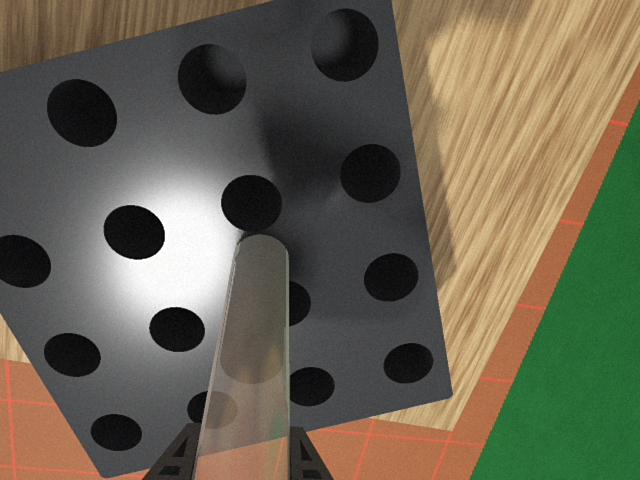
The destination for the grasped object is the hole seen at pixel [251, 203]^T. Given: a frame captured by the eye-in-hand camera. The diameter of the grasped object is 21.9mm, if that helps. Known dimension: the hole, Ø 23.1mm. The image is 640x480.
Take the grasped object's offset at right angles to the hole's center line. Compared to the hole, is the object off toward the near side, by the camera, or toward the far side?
Toward the far side, 21.8 mm.

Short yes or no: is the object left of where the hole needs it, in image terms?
No

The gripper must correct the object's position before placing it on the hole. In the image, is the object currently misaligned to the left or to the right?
To the right

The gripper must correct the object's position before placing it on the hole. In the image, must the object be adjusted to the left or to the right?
To the left

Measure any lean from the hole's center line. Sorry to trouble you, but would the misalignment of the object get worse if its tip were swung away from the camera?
No
